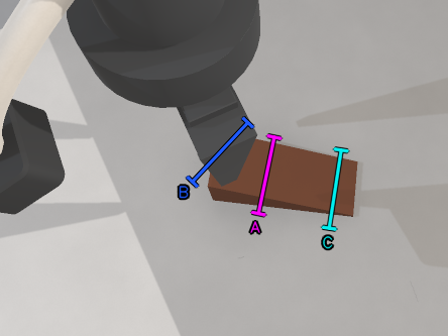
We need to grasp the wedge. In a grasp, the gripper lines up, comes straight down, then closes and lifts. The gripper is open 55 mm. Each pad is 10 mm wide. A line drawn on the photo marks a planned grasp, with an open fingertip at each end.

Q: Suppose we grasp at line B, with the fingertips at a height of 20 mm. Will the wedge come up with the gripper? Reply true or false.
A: false
